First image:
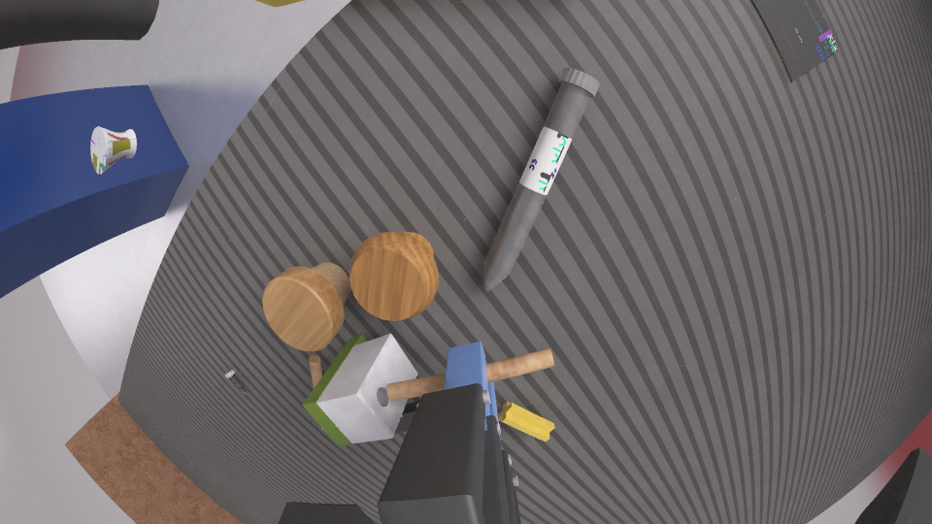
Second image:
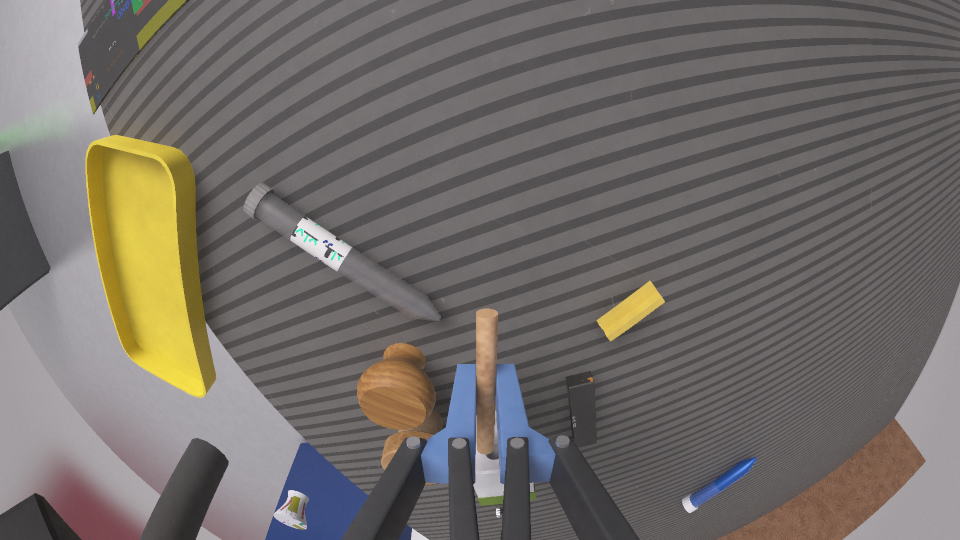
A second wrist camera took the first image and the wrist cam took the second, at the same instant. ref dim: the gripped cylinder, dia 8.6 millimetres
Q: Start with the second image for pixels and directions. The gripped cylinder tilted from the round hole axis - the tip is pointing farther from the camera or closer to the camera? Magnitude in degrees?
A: closer, 6°
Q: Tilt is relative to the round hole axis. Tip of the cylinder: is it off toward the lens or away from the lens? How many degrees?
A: Toward the lens, 6°
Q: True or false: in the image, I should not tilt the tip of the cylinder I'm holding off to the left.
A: True
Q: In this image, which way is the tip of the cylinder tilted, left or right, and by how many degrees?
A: Left, 12 degrees
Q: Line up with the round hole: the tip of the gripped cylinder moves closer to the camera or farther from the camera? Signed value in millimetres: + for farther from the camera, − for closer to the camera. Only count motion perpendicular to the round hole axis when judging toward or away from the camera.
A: +1.7
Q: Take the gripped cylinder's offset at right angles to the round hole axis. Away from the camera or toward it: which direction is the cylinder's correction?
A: Away from the camera.
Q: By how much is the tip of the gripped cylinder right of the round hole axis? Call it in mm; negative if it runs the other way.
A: -4.2
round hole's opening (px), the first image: (383, 397)
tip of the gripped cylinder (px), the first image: (390, 392)
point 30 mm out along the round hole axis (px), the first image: (434, 384)
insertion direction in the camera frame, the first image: [-0.89, 0.36, 0.27]
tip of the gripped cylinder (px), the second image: (485, 448)
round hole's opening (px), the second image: (494, 451)
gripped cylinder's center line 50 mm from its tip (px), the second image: (486, 369)
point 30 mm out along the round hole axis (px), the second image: (485, 417)
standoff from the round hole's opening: 8.0 mm
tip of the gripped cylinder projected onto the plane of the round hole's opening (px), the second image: (487, 456)
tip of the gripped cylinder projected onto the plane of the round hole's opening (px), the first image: (377, 395)
